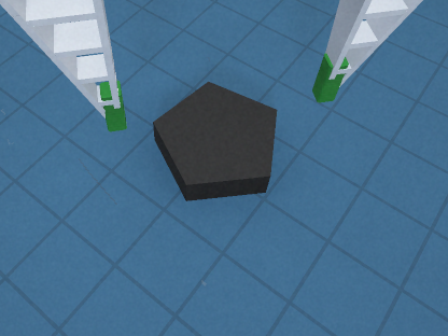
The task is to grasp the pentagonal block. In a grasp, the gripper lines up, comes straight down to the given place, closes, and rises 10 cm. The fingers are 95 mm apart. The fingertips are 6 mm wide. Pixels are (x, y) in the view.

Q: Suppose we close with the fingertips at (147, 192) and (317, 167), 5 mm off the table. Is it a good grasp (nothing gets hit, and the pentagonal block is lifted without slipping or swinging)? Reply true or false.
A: true
